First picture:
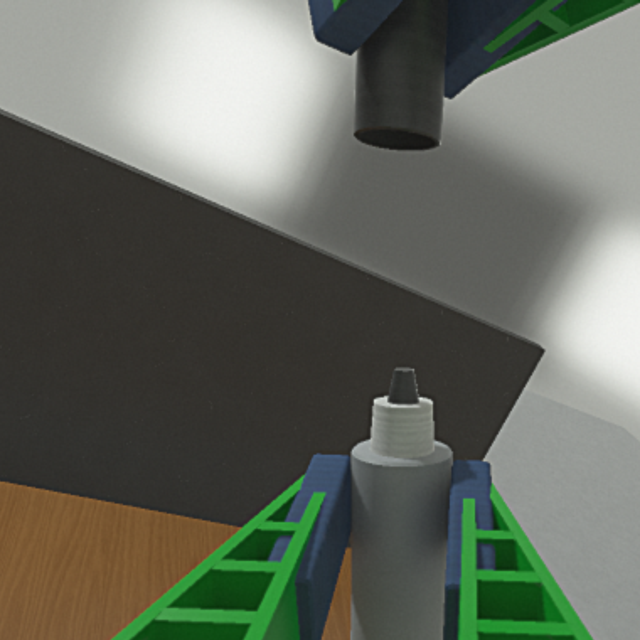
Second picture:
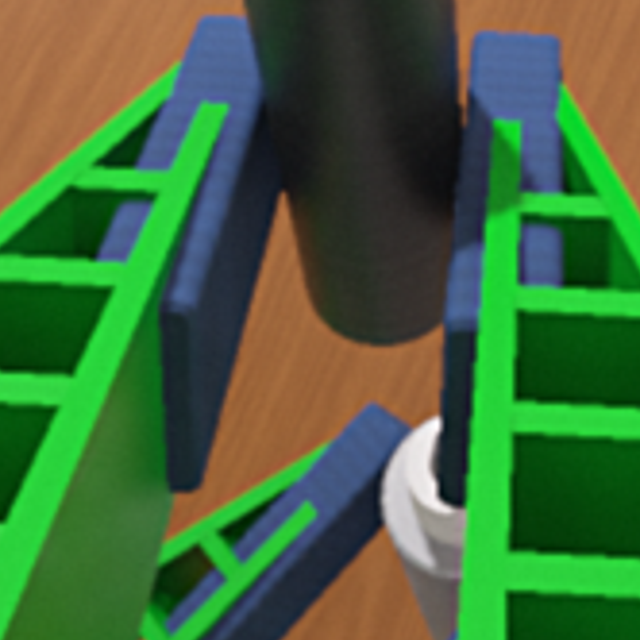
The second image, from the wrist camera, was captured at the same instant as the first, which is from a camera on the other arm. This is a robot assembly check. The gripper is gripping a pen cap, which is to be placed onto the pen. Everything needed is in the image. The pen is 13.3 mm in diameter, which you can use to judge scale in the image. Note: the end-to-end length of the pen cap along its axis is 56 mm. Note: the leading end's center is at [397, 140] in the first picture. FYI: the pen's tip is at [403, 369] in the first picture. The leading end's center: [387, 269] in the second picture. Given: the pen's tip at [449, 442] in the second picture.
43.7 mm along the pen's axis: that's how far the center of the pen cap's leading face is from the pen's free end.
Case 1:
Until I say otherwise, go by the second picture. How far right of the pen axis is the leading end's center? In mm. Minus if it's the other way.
-1.3

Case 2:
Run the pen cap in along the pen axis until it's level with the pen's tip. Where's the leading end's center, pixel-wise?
[435, 433]

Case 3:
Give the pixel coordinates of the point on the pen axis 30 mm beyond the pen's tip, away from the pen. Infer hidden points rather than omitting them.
[420, 338]

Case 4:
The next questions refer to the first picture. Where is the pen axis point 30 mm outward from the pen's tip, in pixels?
[407, 216]

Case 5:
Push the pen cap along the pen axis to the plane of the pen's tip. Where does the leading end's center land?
[393, 369]

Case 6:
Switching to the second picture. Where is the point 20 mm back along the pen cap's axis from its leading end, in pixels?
[372, 161]

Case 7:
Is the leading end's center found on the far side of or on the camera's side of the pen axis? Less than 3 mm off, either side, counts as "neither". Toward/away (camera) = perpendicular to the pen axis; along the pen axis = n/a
neither

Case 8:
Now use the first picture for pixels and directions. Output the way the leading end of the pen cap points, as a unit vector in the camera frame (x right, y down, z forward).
[-0.06, 0.99, 0.13]

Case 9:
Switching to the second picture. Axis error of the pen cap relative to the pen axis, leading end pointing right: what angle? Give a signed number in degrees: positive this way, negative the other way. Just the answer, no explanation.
-4

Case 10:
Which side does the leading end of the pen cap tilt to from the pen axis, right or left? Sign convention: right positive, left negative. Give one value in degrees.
-4
